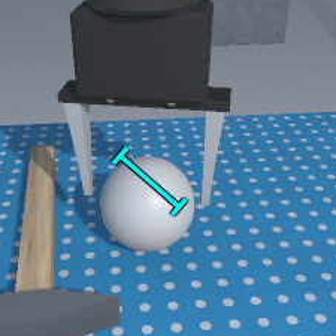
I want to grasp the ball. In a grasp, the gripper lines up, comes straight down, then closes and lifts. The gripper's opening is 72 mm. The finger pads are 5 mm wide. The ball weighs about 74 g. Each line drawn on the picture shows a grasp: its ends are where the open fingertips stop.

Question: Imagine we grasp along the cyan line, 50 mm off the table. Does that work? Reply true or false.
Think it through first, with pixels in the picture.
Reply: Open fingertips: (120, 155) and (179, 206)
Way in: clear.
The fingers overlap it by 12 mm from their tips.
They meet a corner or a slope.
That's too steep for friction to hold.
Answer: false
